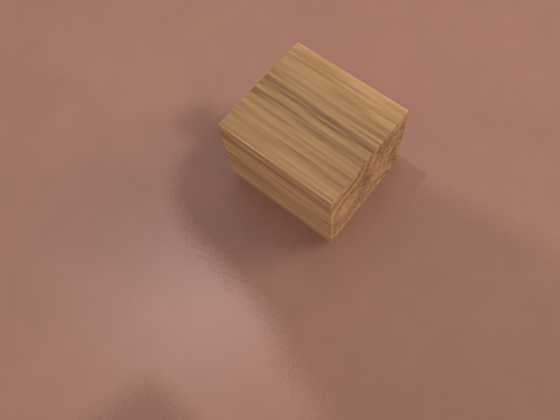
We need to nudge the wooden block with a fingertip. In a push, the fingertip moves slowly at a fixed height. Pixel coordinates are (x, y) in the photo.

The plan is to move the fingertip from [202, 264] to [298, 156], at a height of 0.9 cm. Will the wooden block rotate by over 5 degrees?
Yes
